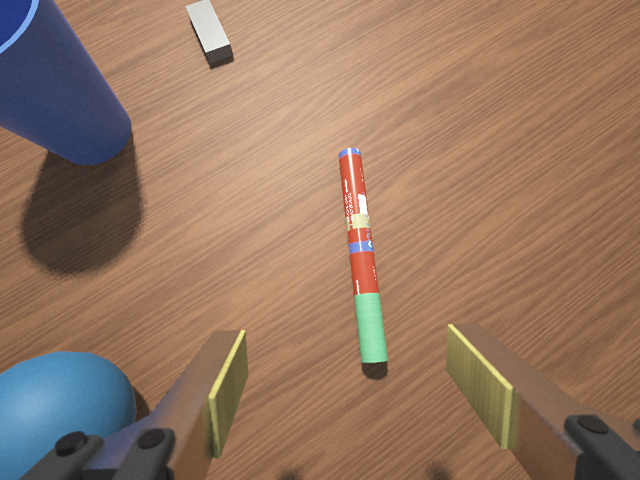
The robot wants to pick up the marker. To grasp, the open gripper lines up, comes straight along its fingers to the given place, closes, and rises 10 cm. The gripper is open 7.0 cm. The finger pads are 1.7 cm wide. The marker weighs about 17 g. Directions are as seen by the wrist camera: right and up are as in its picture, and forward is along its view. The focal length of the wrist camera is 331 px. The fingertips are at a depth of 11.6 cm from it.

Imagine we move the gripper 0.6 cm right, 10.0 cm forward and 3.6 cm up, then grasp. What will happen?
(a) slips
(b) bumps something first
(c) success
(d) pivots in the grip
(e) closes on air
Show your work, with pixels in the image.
Open fingertips: (289, 245) and (396, 242)
Their height above the table: 1.1 cm
Way in: clear.
The fingers overlap it by 1.0 cm from their tips.
Width at the pads: 1.5 cm
Once gripped, the pads press on it head-on.
Weight: about 17 g
Center of mass: (361, 249)
The pads can hold that.
Answer: c

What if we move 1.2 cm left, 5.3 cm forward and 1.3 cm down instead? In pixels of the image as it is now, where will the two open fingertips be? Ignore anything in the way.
(246, 342) and (383, 338)

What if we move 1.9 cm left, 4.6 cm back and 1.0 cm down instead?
(110, 476) and (441, 465)

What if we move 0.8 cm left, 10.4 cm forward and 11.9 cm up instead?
(269, 119) and (374, 117)

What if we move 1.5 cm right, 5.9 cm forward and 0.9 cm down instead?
(300, 330) and (432, 327)

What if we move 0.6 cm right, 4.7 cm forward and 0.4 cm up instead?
(280, 312) and (421, 308)

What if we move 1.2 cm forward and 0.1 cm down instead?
(254, 345) and (434, 340)

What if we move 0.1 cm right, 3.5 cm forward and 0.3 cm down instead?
(266, 334) and (419, 330)

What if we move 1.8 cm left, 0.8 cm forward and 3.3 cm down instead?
(203, 435) and (390, 429)
